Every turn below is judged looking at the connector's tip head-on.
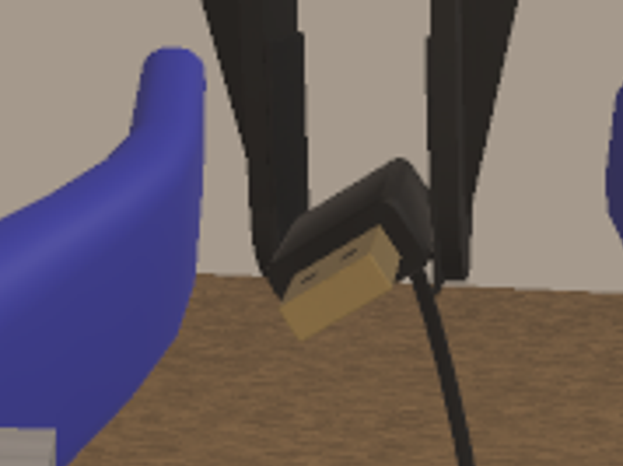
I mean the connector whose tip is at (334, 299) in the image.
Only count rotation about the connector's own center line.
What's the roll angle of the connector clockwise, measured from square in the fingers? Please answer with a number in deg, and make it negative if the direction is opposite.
-31
